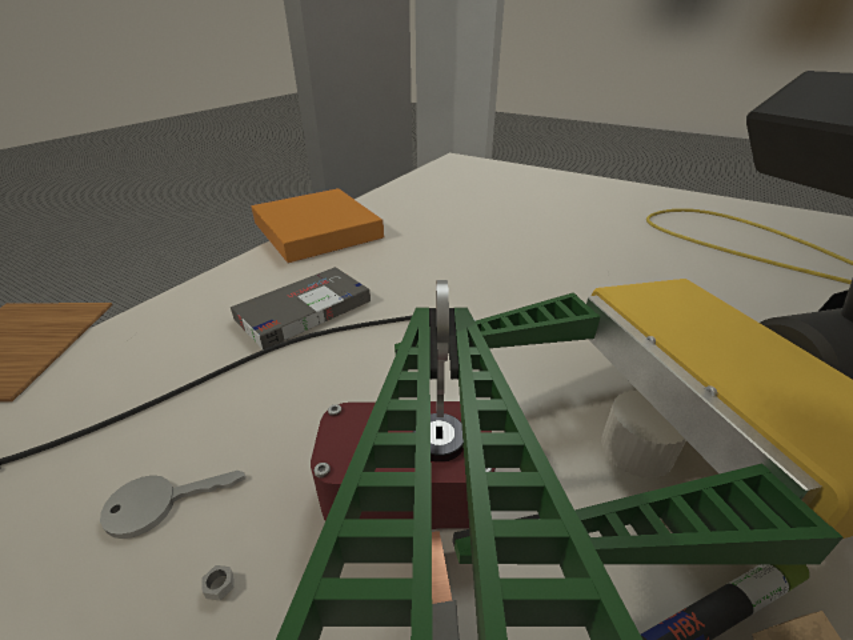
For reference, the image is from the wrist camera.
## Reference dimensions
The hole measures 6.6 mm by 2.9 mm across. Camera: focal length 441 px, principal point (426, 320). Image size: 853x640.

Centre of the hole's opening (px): (439, 432)
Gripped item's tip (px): (440, 415)
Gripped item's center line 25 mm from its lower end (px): (440, 363)
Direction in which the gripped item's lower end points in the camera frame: [0.00, 0.86, 0.52]
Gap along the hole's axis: 10.1 mm
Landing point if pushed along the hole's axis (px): (439, 432)
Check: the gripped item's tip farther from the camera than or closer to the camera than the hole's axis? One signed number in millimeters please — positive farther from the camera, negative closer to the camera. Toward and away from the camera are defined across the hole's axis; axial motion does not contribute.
0.0
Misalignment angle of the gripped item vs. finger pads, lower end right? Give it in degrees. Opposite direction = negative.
0.2
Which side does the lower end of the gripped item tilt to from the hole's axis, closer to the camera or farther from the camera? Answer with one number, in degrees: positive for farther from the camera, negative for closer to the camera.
-4.3
